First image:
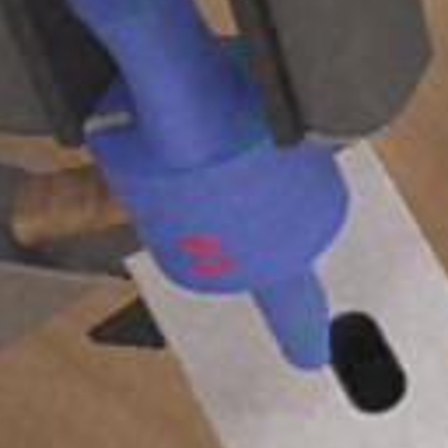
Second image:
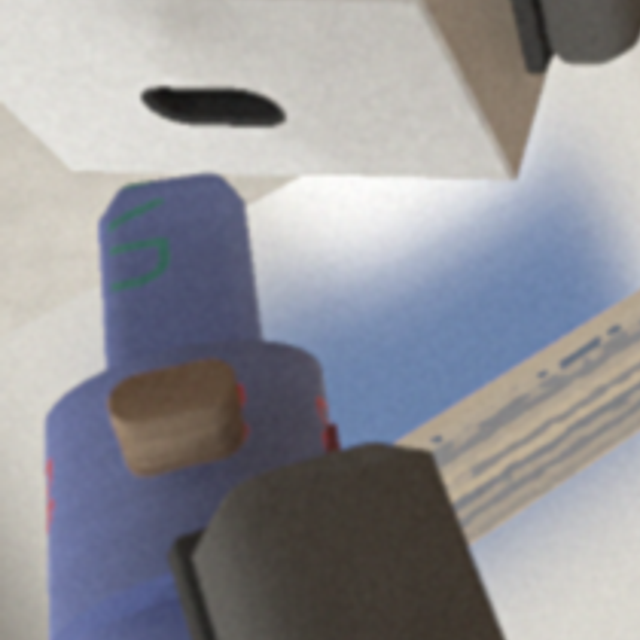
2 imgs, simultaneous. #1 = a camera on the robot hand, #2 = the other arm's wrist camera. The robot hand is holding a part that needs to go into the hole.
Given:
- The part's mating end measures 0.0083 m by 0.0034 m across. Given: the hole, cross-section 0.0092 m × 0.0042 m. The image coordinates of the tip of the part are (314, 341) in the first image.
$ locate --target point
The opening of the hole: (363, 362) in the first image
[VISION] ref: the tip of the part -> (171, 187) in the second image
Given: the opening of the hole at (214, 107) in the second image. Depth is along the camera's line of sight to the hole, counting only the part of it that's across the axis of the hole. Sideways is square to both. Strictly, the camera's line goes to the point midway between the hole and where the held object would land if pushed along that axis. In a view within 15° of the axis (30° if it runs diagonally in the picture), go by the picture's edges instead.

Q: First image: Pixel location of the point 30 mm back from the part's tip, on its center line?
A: (183, 83)
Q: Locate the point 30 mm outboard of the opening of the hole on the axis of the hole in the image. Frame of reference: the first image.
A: (295, 268)
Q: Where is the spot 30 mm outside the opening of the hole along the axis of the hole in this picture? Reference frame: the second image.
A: (7, 538)
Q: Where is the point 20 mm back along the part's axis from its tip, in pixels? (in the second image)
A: (197, 470)
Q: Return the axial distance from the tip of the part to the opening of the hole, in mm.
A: 8.1 mm
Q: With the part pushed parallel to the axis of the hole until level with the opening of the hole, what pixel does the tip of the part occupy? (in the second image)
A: (218, 89)
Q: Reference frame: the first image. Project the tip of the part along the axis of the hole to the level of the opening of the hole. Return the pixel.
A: (331, 362)
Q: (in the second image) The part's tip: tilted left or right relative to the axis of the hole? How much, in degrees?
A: left, 22°
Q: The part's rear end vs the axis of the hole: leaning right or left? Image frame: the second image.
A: right
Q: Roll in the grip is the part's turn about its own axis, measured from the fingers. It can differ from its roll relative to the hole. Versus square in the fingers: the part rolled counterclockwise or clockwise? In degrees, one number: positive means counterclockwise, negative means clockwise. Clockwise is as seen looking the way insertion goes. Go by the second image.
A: 18
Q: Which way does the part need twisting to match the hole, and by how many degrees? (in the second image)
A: Counterclockwise, 20°
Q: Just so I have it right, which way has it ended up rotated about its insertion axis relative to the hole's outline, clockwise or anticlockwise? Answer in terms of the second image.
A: Clockwise
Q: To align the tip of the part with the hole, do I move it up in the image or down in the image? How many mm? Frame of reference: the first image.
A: up, 0.2 mm
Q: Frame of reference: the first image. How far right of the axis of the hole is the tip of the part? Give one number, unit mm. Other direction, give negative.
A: -2.7
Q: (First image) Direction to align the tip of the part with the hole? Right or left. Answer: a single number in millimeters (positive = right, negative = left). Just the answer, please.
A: 2.7
